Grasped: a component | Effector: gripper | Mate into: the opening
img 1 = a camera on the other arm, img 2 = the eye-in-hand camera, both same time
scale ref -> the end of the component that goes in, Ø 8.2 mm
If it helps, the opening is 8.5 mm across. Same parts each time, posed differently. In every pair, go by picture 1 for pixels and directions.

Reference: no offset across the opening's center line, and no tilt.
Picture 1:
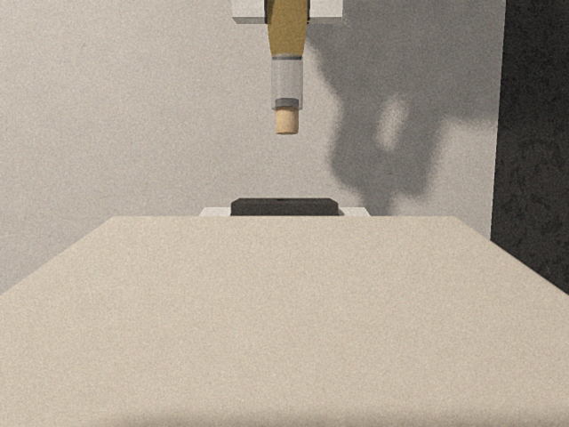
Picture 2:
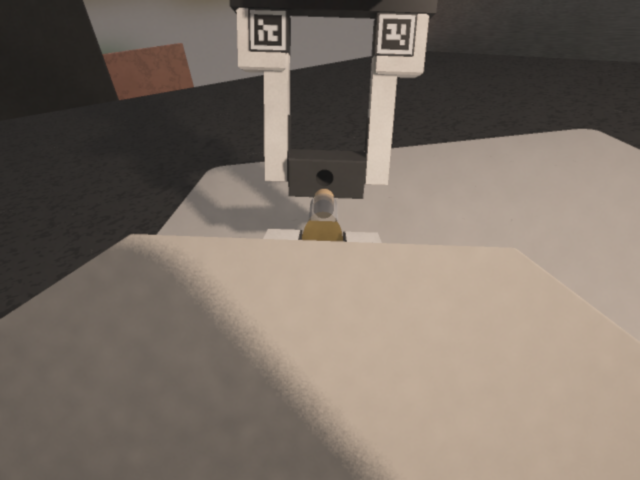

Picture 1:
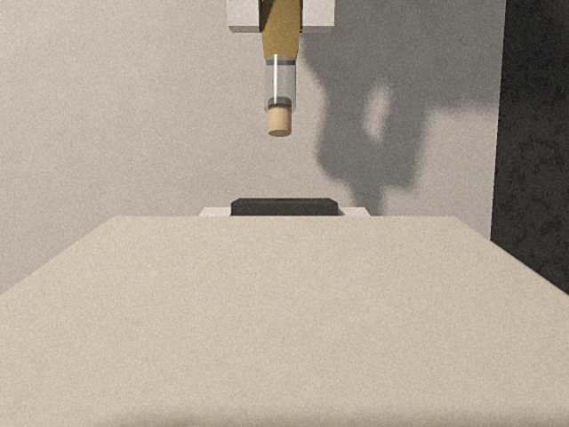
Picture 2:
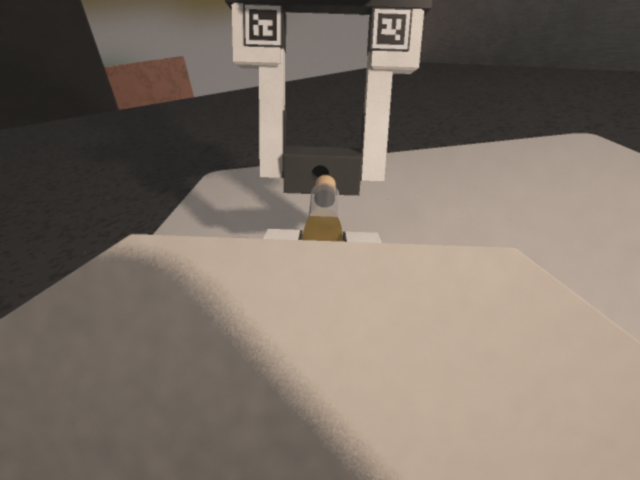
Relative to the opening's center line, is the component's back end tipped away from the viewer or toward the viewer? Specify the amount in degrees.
12 degrees away

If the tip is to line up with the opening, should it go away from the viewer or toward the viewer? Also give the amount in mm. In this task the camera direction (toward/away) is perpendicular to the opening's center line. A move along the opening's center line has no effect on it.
3.5 mm away

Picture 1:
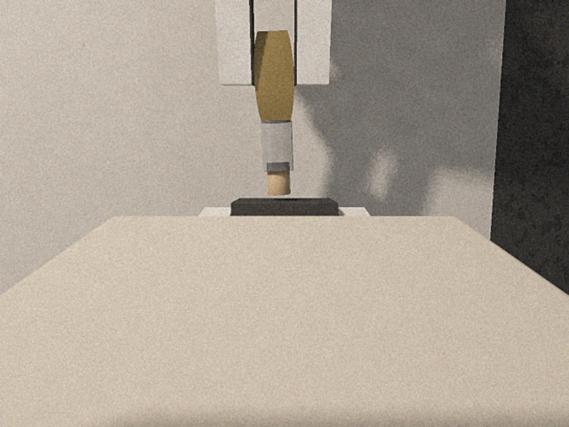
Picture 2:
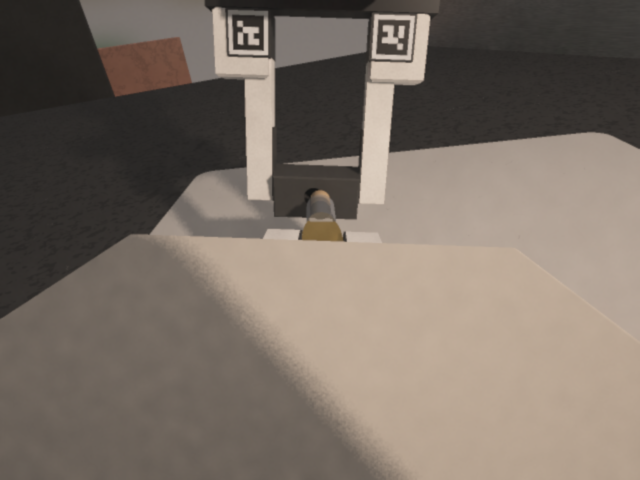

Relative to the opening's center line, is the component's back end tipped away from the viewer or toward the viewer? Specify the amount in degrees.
2 degrees toward

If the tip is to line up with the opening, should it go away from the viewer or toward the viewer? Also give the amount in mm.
0.0 mm

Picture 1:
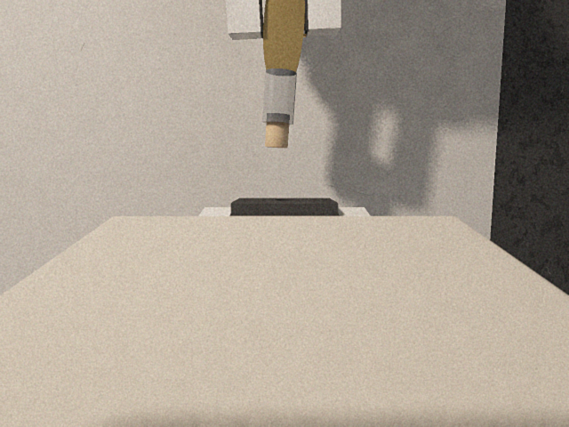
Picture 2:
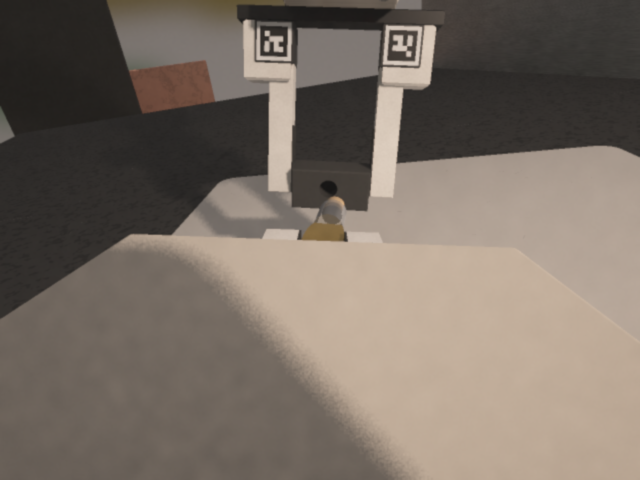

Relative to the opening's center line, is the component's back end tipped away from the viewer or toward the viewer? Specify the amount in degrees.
3 degrees toward

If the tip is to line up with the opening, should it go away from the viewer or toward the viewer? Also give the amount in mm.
0.5 mm toward

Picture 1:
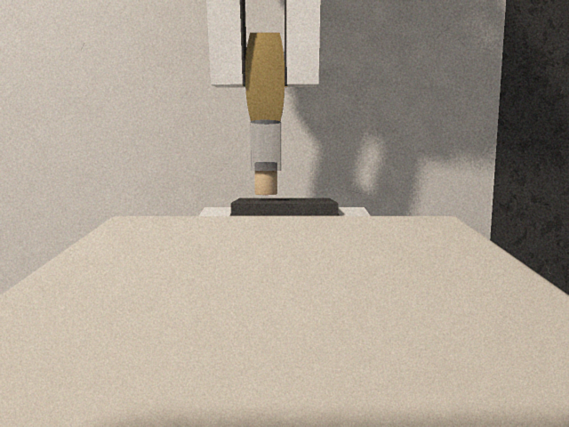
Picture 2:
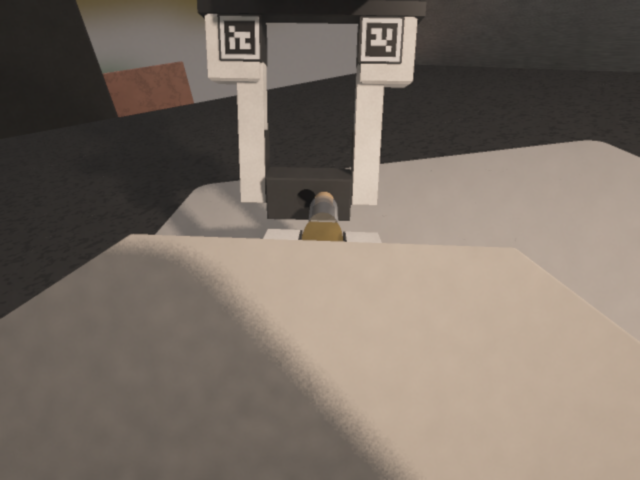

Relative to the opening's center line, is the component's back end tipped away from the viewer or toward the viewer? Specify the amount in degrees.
0 degrees

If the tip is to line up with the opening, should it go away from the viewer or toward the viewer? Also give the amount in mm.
0.2 mm toward
